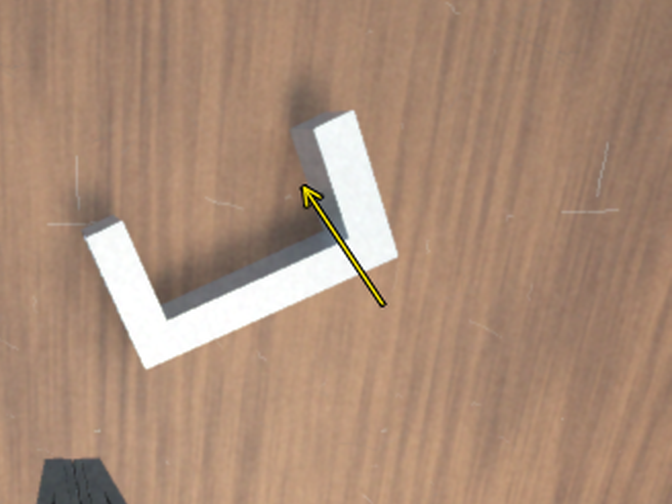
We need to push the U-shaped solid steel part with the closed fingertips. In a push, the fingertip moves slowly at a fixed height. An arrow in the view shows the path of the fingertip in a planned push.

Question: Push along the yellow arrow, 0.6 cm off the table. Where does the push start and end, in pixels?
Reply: From (382, 304) to (304, 188)

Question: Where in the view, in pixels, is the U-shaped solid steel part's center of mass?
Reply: (241, 261)

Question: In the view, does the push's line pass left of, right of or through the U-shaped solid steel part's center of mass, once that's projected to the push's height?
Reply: Right of it

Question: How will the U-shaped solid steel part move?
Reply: It slides, and turns counterclockwise by about 30° (seen from above).
